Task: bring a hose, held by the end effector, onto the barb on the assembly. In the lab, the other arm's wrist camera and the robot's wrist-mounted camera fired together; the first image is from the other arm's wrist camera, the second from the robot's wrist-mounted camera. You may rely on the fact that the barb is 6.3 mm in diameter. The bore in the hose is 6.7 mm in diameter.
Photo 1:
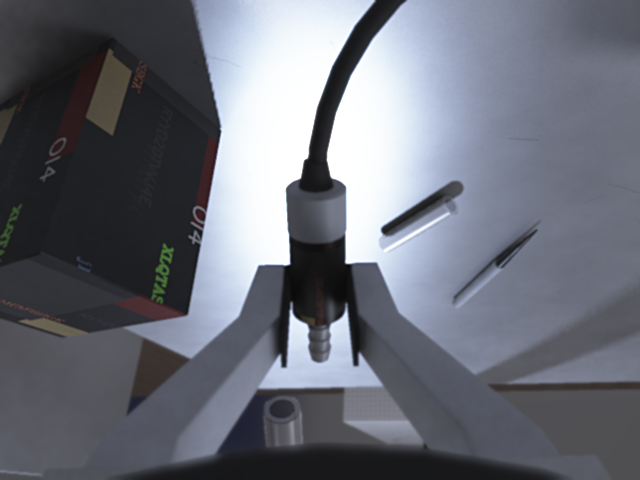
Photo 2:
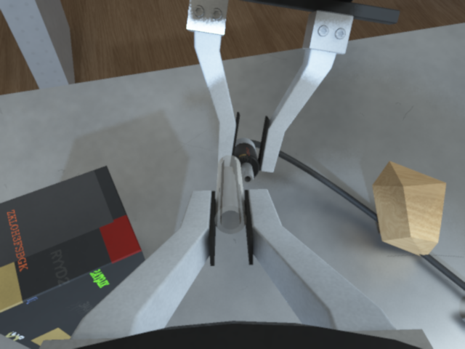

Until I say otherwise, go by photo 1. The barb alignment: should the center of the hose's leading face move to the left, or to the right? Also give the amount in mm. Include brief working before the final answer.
Leading end at (282,408), barb at (319,356)
Gap along the axis ≈ 9.7 mm
Pushed straight on, it lands at (280,380)
Its miss has a component of 40.7 px to the left
Scale that way ≈ 3.82 px/mm
Offset = 40.7 / 3.82 = 10.7 mm
So: Right, 10.7 mm
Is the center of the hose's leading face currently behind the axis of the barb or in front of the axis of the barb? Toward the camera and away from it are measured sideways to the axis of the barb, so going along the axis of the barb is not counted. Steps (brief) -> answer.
Photo 1: leading end at (282,408), barb at (319,356)
Photo 2: leading end at (229,165), barb at (247,179)
Let g be the gap along the axis, d the offset away from photo 1's camera, and s the offset to the right in photo 1
s ≈ -10.6 mm
In photo 1 it looks 13.1 mm out along the axis: 0.76 g - 0.65 d - 0.03 s = 13.1
In photo 2 it looks -7.1 mm out along the axis: 0.37 g + 0.87 d + 0.32 s = -7.1
Solving: g = 9.7 mm, d = -8.4 mm
So: In front
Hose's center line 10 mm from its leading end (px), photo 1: (283,435)
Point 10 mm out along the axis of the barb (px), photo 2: (248,187)
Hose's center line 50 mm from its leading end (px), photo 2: (230,217)
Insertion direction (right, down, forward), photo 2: [-0.02, -0.35, 0.94]
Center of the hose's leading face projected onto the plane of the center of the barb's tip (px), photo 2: (229,158)
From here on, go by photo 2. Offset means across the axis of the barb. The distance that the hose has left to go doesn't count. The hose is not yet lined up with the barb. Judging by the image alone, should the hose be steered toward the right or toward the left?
Toward the right
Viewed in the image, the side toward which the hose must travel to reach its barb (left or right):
Right
